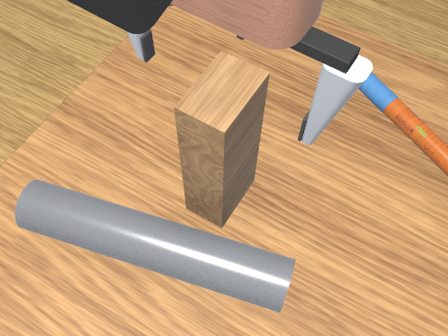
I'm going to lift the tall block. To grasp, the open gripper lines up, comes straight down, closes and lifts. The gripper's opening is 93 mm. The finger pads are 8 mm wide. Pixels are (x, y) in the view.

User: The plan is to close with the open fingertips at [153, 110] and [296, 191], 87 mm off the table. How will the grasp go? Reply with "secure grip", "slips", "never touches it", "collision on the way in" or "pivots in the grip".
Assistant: secure grip
